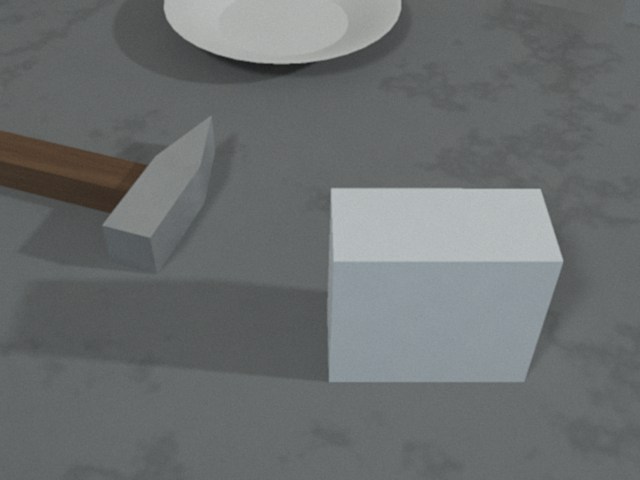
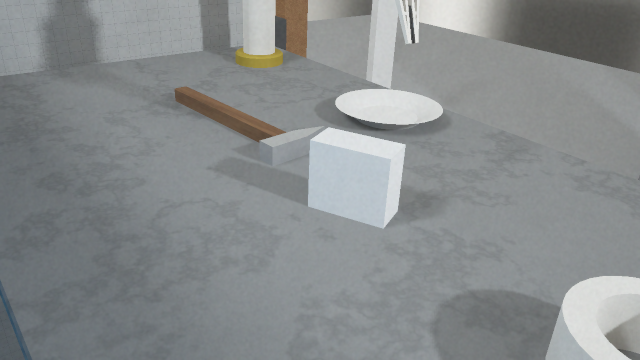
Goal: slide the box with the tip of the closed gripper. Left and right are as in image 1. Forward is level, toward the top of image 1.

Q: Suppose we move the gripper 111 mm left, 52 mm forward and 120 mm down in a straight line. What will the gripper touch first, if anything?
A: Nothing
